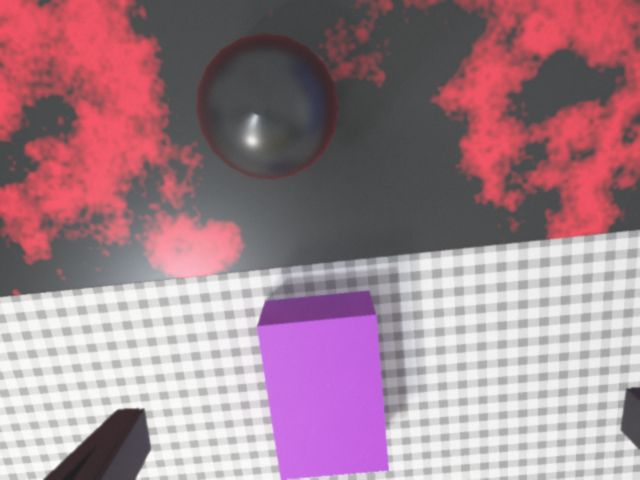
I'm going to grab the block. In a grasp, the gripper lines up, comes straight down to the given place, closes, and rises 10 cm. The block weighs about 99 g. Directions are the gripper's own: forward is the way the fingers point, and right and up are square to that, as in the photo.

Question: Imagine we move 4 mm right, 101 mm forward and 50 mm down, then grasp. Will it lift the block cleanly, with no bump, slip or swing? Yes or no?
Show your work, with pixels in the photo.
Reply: Open fingertips: [254, 377] and [476, 368]
Their height above the table: 19 mm
Way in: clear.
The fingers overlap it by 9 mm from their tips.
Width at the pads: 50 mm
Once gripped, the pads press on it head-on.
Weight: about 99 g
Center of mass: [325, 383], 8 mm horizontally from the middle of where it's gripped
The pads can hold that.
Answer: Yes

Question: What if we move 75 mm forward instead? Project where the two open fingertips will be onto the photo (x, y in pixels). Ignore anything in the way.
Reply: [222, 295] and [492, 283]

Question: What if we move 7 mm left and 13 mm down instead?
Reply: [125, 479] and [582, 462]

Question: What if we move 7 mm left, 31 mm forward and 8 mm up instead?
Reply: [160, 329] and [527, 313]

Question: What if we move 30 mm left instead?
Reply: [11, 433] and [479, 414]

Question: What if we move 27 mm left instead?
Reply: [25, 433] and [494, 414]
